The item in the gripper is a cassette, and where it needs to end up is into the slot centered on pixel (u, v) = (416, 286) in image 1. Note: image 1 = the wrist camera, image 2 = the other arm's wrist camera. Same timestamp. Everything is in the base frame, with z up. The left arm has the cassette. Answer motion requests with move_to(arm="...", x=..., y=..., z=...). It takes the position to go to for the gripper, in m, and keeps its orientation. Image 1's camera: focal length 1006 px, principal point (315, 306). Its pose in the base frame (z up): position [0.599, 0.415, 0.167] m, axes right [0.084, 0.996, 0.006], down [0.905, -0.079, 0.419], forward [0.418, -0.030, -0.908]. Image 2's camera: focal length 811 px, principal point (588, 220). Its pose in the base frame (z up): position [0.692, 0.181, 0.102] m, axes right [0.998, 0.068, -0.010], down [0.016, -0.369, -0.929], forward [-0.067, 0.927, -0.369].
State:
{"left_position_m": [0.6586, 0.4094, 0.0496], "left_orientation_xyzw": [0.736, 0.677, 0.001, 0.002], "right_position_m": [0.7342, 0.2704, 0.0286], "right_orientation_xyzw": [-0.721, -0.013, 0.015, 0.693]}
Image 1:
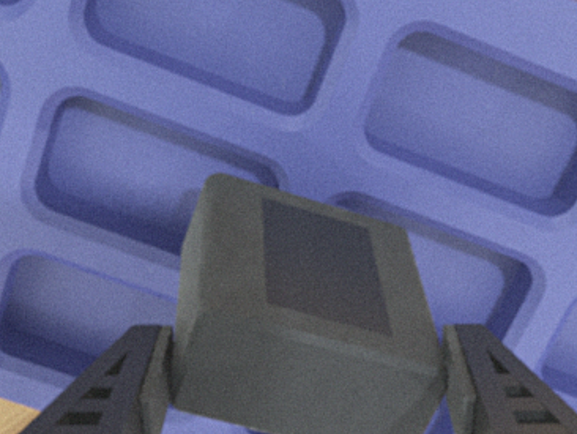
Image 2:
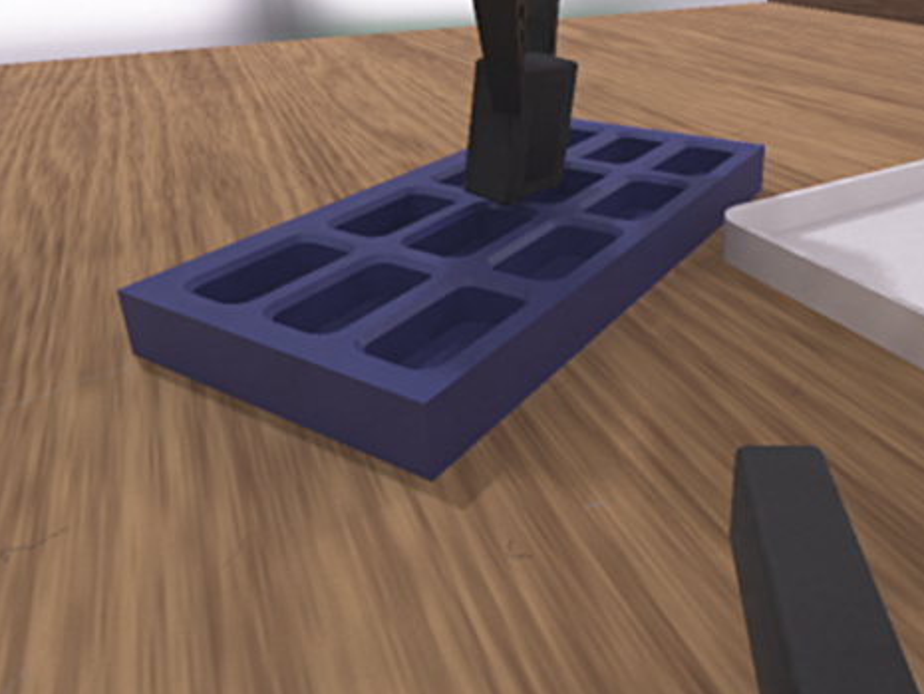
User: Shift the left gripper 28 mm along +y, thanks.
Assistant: move_to(arm="left", x=0.6586, y=0.4374, z=0.0496)
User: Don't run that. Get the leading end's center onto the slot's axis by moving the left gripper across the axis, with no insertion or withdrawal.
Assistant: move_to(arm="left", x=0.6697, y=0.4281, z=0.0496)
